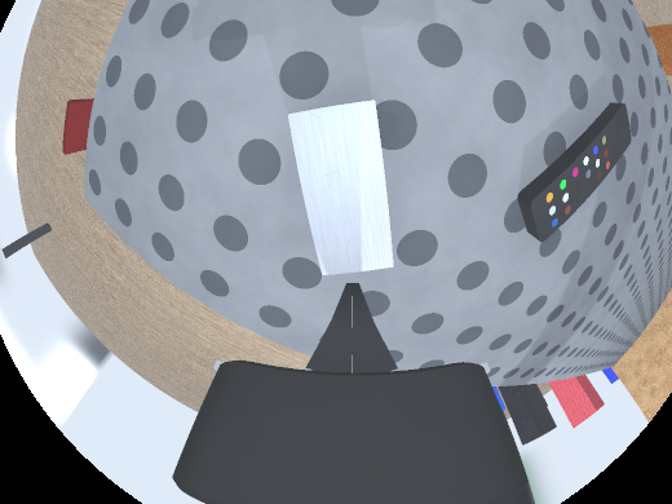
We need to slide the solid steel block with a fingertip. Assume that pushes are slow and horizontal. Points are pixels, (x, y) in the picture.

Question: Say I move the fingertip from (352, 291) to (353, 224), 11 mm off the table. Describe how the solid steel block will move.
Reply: It slides along with almost no turn.
